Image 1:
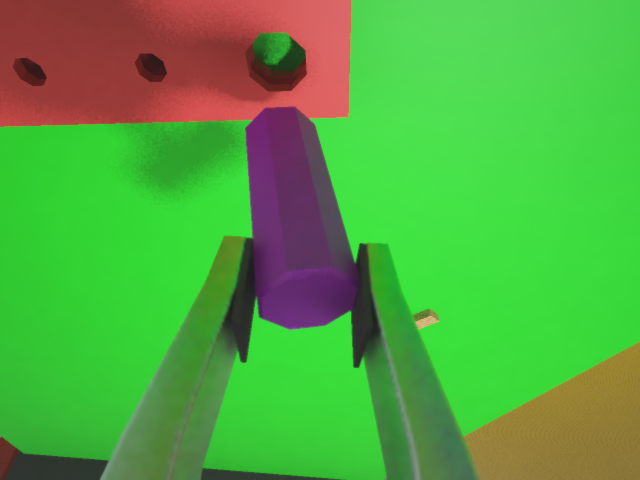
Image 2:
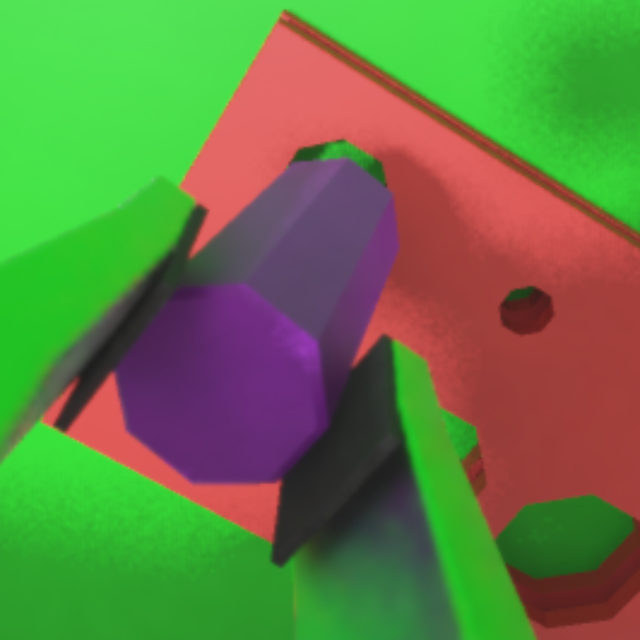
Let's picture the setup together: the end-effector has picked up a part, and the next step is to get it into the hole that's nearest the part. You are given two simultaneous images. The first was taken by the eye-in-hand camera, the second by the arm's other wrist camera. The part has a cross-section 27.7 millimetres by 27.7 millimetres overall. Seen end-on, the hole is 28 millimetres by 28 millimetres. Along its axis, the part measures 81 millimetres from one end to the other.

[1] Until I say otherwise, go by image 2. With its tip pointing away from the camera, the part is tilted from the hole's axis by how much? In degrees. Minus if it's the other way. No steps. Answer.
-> 5
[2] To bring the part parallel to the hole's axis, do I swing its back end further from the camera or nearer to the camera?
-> Further
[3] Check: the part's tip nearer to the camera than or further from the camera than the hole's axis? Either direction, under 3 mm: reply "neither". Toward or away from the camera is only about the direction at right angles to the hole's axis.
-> Nearer
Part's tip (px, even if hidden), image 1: (280, 136)
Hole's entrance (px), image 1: (276, 63)
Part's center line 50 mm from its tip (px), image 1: (295, 223)
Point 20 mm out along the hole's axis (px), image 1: (272, 84)
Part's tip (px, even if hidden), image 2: (330, 224)
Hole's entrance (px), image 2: (333, 195)
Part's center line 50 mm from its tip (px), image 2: (272, 308)
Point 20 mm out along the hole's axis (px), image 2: (331, 222)
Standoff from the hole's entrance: 47.0 mm
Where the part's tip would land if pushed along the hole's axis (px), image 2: (335, 158)
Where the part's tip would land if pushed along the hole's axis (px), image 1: (288, 80)
